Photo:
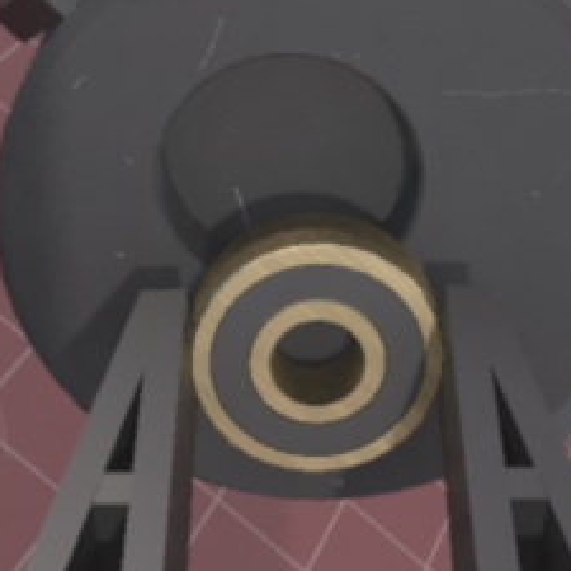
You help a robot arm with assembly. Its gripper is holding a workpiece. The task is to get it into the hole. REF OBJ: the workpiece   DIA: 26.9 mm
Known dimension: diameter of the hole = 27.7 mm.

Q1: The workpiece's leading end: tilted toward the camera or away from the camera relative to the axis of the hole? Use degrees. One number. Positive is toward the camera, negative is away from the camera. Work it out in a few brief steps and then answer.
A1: If it were straight, the workpiece would be seen about 31° from end-on
It's seen about 26° from end-on
Its back end leans 31 - 26 = 5° toward the camera, so its leading end points away from the camera
Answer: -5
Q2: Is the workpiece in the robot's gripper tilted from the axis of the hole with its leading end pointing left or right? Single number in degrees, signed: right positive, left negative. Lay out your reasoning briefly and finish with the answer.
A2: Leading end at (314, 326)
10 mm back along its center line: (318, 368)
If it were straight, that would be at (314, 375)
The difference has a component of 3.2 px right
At about 9.57 px/mm, that's 3.2 / 9.57 = 0.3 mm
Its back end leans asin(0.3 / 10) = 2° that way, so its leading end points left
Answer: -2
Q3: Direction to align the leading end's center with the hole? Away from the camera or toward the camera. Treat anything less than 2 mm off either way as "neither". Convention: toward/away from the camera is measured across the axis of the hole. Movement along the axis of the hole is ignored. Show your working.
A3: Leading end at (314, 326), hole at (289, 183)
Gap along the axis ≈ 2.4 mm
Pushed straight in, it lands at (314, 315)
Its miss has a component of 131.6 px away from the camera
Scale that way ≈ 8.15 px/mm
Offset = 131.6 / 8.15 = 16.1 mm
Answer: Toward
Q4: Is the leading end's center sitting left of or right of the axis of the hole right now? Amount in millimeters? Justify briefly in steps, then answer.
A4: Leading end at (314, 326), hole at (289, 183)
Gap along the axis ≈ 2.4 mm
Pushed straight in, it lands at (314, 315)
Its miss has a component of 26.4 px right
Scale that way ≈ 9.18 px/mm
Offset = 26.4 / 9.18 = 2.9 mm
Answer: Right, 2.9 mm
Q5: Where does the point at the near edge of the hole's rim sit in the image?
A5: (289, 58)
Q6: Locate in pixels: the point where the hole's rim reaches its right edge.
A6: (419, 184)
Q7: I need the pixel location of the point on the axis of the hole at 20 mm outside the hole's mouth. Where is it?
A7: (286, 275)
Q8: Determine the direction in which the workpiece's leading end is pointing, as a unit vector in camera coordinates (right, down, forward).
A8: [-0.02, -0.47, 0.88]
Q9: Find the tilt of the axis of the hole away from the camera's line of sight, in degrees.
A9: 25°
